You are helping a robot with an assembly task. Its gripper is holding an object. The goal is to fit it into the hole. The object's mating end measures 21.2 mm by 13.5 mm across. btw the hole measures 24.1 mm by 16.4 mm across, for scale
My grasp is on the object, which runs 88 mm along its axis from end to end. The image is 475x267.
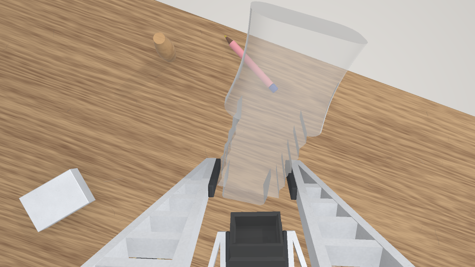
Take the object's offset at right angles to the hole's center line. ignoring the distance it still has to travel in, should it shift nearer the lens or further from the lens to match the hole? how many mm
nearer the lens, 5 mm
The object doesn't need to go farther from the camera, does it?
No, it doesn't.
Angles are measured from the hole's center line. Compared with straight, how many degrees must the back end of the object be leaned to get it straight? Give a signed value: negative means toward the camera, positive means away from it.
-6°
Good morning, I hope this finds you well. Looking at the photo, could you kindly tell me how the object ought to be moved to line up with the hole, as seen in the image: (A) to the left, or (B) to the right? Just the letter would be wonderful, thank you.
B
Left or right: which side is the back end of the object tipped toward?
Right
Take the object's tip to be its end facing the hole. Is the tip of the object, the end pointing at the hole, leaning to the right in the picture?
No
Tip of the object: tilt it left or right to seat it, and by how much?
Right by 18°
